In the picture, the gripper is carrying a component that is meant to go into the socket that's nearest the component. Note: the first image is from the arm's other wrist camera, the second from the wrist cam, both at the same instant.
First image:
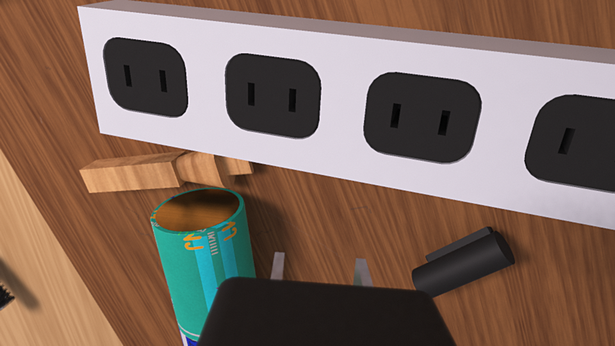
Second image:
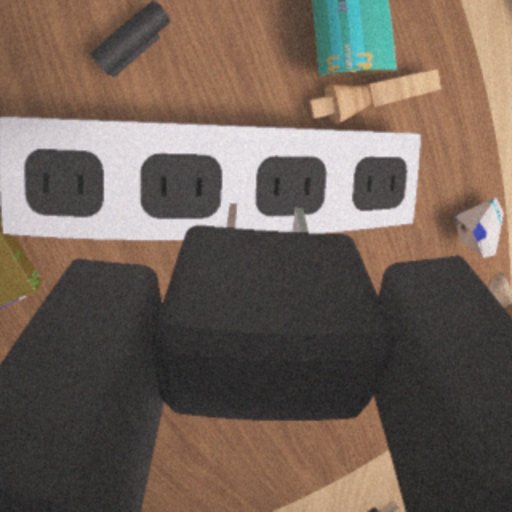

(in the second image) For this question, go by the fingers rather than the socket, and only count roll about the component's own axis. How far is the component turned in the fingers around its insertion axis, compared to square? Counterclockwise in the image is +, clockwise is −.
-4.8°
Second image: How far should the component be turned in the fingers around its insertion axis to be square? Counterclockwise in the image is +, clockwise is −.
4.8°
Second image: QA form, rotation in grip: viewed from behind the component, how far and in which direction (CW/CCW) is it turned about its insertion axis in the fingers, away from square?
4.8° CW
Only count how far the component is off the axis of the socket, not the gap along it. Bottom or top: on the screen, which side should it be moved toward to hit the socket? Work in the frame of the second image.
bottom
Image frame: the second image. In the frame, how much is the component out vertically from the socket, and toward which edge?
4.8 mm, toward the top edge
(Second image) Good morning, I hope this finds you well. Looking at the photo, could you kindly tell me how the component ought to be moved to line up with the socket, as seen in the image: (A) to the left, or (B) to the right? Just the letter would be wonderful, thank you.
A
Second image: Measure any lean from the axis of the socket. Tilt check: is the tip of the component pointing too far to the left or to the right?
right
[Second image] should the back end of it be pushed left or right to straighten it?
right
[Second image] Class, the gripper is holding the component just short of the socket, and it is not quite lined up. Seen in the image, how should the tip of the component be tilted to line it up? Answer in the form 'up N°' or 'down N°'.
down 12.6°
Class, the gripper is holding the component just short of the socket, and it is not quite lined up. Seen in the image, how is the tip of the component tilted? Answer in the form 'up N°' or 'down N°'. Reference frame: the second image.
up 12.6°
